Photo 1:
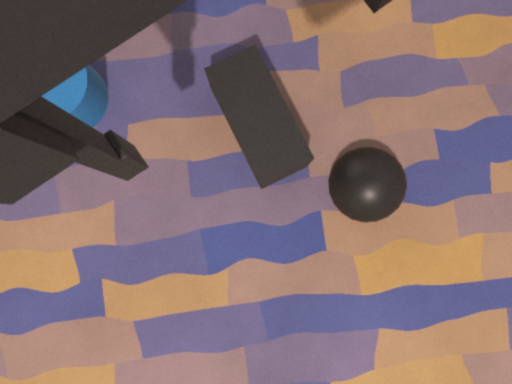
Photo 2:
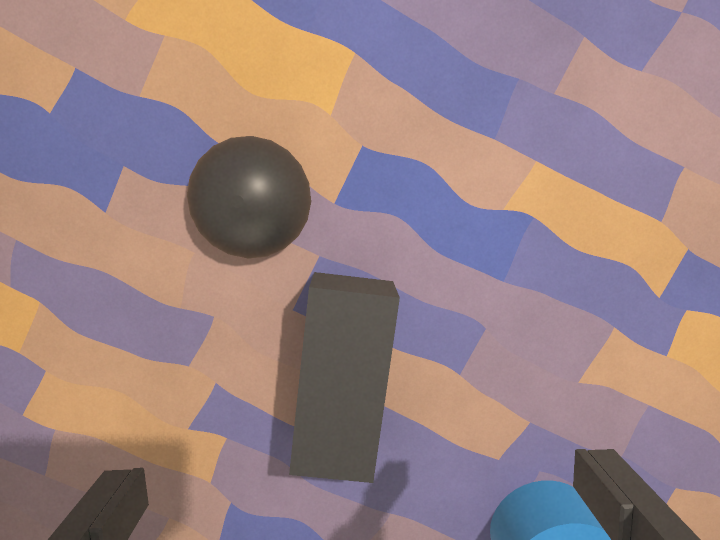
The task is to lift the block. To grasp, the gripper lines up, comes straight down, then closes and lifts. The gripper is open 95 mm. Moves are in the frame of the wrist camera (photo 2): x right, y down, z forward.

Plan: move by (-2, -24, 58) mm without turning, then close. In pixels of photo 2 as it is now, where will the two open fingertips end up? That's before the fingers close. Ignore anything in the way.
(216, 339) and (493, 328)

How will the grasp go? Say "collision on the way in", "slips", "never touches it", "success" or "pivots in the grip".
success

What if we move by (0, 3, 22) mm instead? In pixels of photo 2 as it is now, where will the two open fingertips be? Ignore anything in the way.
(183, 461) and (536, 446)

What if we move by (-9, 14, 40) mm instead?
(176, 472) and (486, 458)

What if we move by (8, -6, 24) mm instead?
(216, 424) and (563, 410)

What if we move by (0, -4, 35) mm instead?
(199, 420) and (521, 406)
